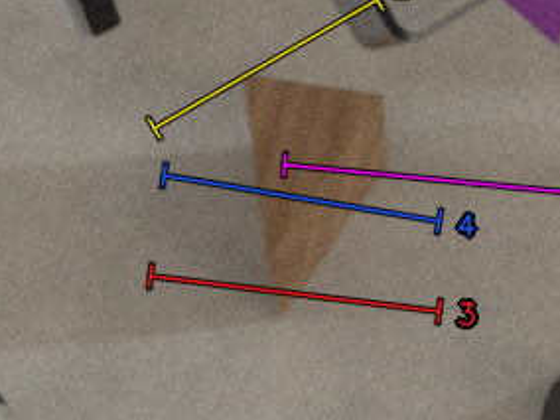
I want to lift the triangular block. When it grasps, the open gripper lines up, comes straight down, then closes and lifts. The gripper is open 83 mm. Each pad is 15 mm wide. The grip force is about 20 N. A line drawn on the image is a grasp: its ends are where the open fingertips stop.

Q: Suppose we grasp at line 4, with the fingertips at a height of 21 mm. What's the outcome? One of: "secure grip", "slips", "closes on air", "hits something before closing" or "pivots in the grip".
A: secure grip
